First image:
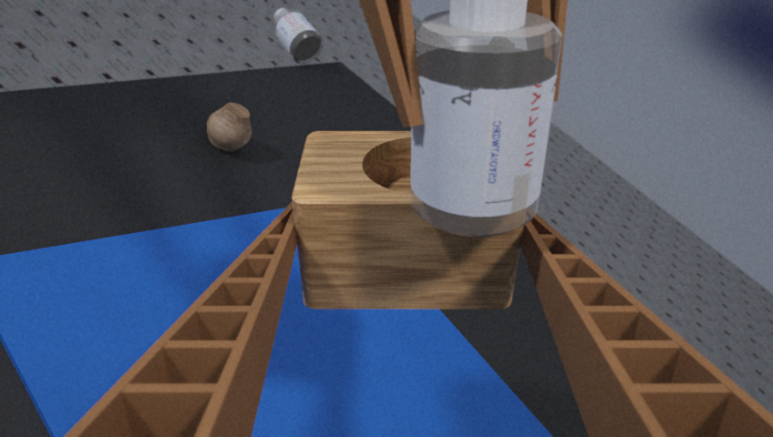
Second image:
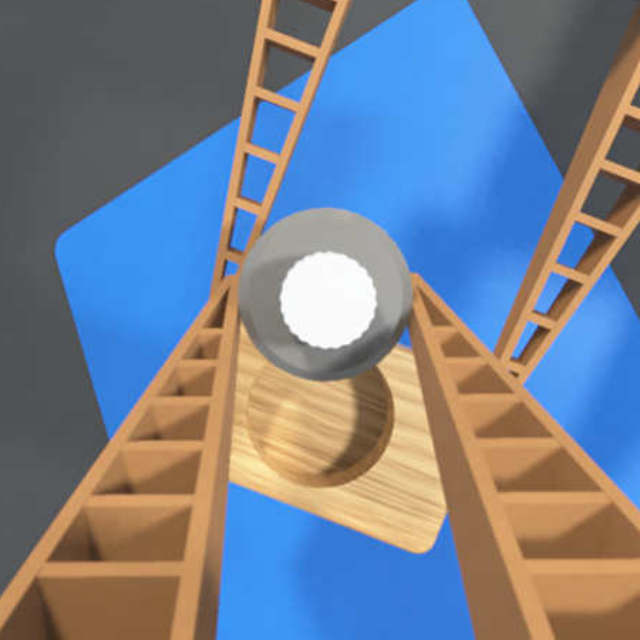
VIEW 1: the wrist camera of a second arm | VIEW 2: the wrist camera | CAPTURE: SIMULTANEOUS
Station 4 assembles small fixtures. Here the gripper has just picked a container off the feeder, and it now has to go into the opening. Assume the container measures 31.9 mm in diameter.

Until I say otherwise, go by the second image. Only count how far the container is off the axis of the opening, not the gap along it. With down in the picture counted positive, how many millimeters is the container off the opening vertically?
-31 mm

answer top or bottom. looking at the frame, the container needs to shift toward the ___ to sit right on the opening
bottom

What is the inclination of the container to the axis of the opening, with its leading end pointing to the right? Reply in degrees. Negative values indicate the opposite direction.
0
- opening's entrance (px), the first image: (420, 163)
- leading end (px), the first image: (473, 207)
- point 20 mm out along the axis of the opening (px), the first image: (422, 100)
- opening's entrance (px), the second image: (320, 414)
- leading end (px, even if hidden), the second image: (317, 282)
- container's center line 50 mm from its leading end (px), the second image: (326, 297)
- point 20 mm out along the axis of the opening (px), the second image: (323, 428)
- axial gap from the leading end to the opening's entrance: 3 mm
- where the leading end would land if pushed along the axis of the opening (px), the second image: (317, 282)
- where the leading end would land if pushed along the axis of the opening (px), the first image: (472, 216)
